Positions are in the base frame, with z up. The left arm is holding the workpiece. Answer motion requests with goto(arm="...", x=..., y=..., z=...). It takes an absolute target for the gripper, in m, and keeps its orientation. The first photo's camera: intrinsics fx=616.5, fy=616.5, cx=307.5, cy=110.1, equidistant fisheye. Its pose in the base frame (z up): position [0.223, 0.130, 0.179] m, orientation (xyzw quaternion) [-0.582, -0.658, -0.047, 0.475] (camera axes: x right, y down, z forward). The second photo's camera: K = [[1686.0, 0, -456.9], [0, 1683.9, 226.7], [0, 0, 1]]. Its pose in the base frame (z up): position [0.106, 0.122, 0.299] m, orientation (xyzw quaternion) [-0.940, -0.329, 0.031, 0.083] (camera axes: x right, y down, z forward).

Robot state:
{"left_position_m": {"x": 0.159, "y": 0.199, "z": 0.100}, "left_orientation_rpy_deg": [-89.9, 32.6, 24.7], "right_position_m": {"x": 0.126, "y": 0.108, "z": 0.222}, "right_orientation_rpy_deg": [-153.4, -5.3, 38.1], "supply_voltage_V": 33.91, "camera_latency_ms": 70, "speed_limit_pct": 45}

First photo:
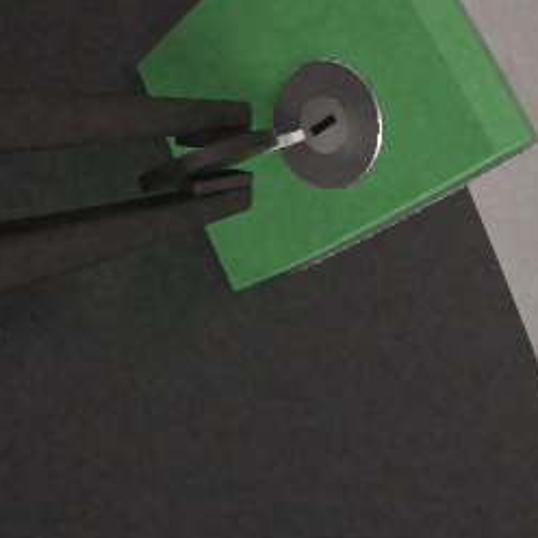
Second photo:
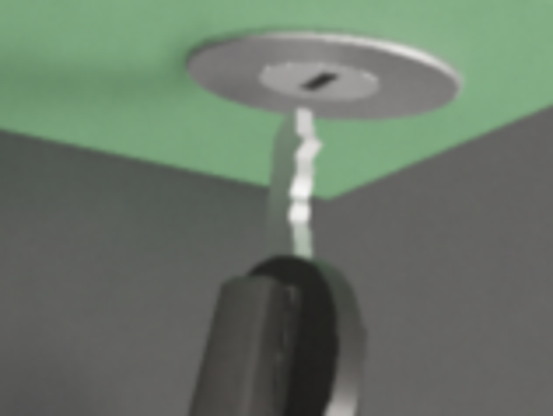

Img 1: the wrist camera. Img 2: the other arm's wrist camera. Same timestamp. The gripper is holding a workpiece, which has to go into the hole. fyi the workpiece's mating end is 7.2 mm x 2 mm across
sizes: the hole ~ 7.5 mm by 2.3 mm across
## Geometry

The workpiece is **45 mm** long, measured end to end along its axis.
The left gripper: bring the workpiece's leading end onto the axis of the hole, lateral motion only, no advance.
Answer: goto(arm="left", x=0.159, y=0.199, z=0.104)
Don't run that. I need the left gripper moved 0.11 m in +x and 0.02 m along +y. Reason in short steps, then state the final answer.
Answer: Now at {"x": 0.159, "y": 0.199, "z": 0.100}
Move by {"x": 0.110, "y": 0.020, "z": 0.000}
x: 0.159 + 0.110 = 0.269
y: 0.199 + 0.020 = 0.219
z: 0.100 + 0.000 = 0.100
Final answer: goto(arm="left", x=0.269, y=0.219, z=0.100)
